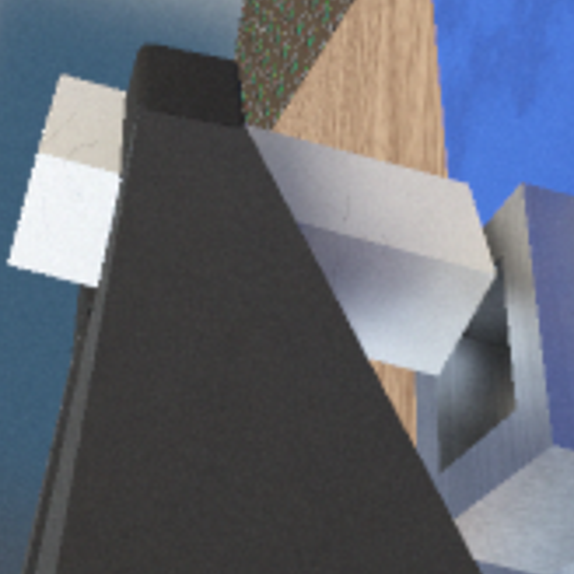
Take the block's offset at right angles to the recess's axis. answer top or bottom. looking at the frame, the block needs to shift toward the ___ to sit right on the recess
bottom

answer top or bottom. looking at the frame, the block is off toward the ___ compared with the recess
top

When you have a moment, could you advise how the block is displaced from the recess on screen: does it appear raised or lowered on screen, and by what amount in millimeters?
Raised, 10 mm

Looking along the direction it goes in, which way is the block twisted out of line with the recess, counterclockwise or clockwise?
It's twisted 17.3° counterclockwise out of line.

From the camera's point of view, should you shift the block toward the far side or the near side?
The near side

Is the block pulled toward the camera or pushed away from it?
pushed
